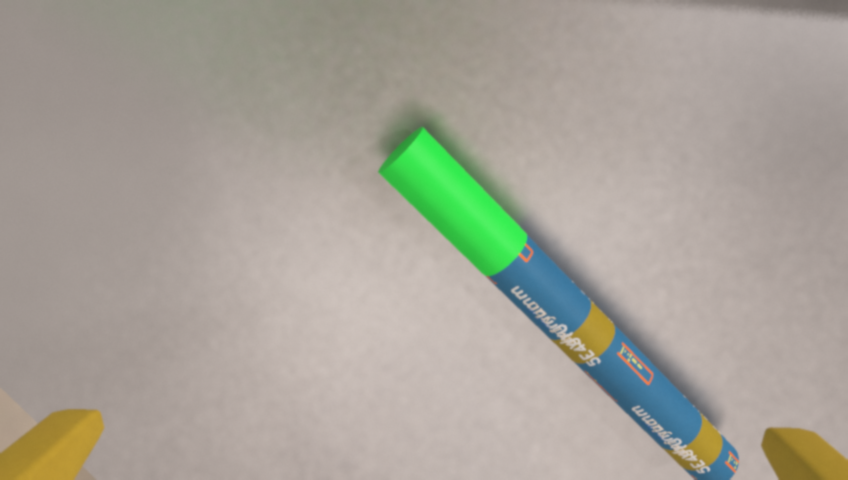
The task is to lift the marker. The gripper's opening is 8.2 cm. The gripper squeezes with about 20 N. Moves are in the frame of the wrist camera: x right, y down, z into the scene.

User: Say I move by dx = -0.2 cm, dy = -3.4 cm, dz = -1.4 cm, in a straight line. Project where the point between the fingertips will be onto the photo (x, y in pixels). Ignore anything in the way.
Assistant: (409, 135)

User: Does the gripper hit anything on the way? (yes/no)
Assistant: no
